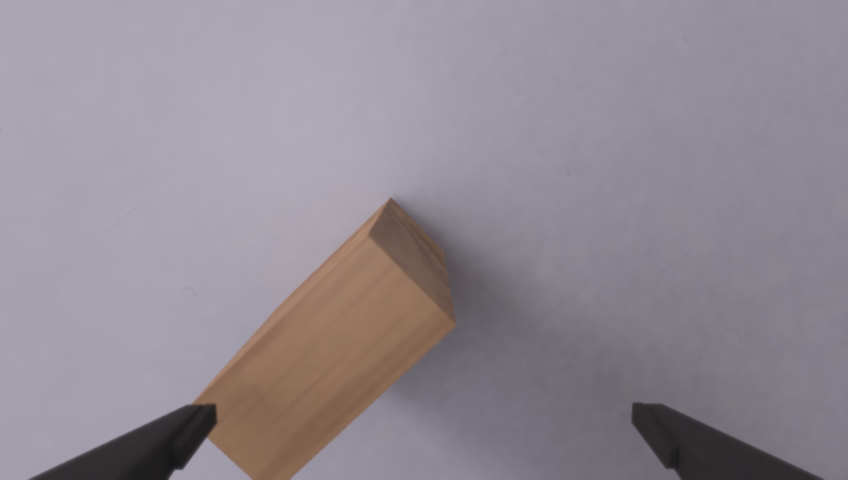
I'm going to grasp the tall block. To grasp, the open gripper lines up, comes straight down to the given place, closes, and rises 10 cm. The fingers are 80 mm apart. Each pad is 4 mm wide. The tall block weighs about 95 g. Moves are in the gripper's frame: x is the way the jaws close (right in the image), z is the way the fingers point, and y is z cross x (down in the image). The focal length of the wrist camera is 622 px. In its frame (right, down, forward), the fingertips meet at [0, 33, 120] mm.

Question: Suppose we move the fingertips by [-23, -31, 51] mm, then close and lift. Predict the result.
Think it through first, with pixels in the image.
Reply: Open fingertips: [187, 220] and [486, 219]
Their height above the table: 64 mm
Way in: clear.
The fingers overlap it by 33 mm from their tips.
They meet a corner or a slope.
That's too steep for friction to hold.
Answer: It slips out as the fingers close.

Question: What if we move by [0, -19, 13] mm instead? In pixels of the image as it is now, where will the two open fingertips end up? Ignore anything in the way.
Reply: [233, 301] and [614, 300]
